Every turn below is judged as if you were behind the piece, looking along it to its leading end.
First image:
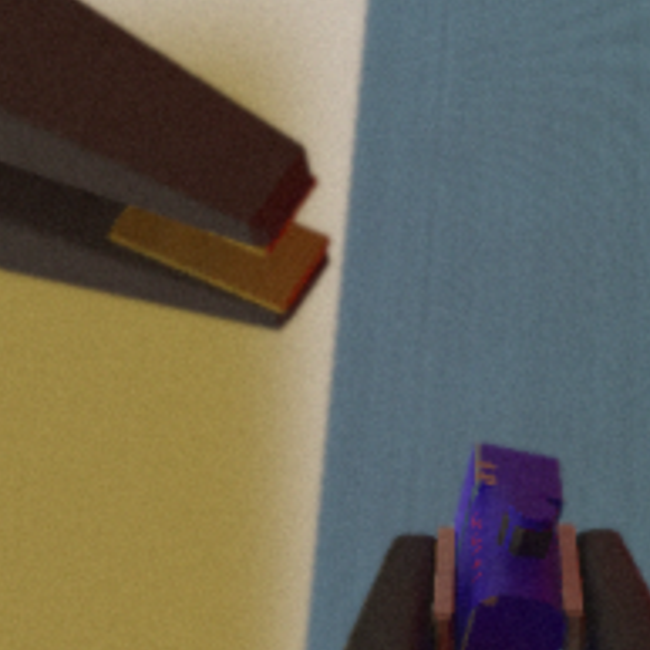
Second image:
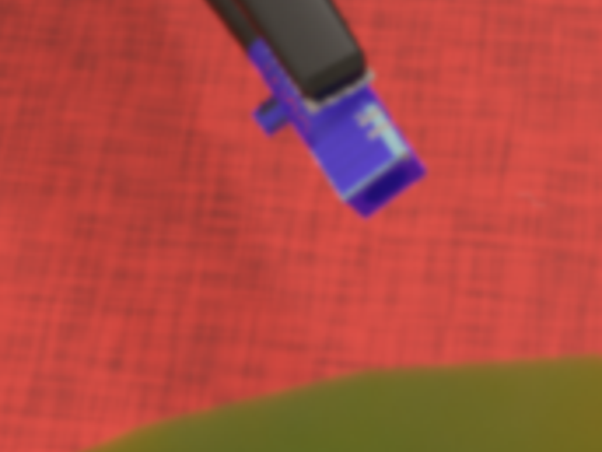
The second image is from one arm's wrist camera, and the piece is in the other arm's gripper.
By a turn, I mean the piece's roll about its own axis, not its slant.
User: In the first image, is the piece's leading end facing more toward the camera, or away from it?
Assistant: away

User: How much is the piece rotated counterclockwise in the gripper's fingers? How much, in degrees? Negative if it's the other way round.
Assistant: -15
